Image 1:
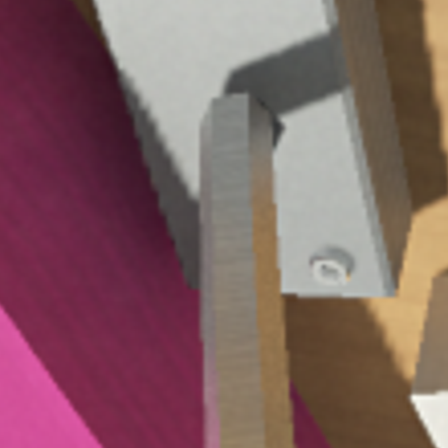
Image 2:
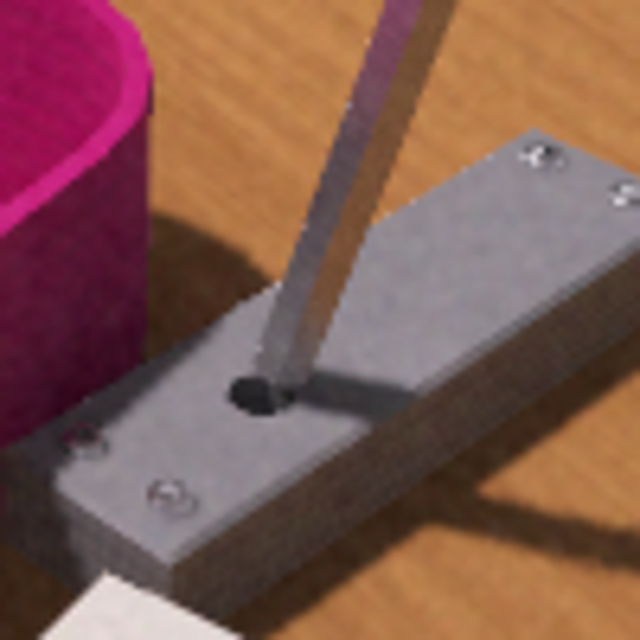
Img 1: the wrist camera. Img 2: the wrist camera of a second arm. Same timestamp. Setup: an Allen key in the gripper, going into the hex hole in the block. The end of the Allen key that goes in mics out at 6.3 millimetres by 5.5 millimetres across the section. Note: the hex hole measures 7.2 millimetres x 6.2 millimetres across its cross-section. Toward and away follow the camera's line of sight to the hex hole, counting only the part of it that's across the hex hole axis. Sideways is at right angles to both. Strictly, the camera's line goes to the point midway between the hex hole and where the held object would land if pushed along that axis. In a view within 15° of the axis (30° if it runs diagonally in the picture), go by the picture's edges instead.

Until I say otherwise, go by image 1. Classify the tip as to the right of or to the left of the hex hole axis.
Left

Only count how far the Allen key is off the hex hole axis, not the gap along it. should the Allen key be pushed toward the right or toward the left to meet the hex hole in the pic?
toward the right

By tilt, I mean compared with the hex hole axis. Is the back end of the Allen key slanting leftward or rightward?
It slants rightward.

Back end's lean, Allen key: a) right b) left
a

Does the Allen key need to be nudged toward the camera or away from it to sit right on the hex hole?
Away from it

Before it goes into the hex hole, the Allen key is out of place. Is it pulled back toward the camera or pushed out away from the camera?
Pulled back

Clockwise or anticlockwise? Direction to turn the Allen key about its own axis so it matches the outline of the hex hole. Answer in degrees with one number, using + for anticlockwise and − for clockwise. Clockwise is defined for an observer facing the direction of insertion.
1
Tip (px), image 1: x=235, y=116
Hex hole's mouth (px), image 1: x=248, y=125
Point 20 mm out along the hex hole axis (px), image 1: x=190, y=292
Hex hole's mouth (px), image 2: x=261, y=394
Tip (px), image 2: x=281, y=366
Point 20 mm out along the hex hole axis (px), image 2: x=272, y=222
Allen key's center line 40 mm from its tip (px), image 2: x=399, y=59
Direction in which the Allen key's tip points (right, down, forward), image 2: [-0.13, 0.68, 0.72]
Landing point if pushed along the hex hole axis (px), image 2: x=280, y=381
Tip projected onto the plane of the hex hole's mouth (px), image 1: x=240, y=102

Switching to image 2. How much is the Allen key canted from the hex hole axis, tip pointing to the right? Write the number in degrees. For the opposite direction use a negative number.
-12

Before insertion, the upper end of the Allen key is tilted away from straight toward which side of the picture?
Right
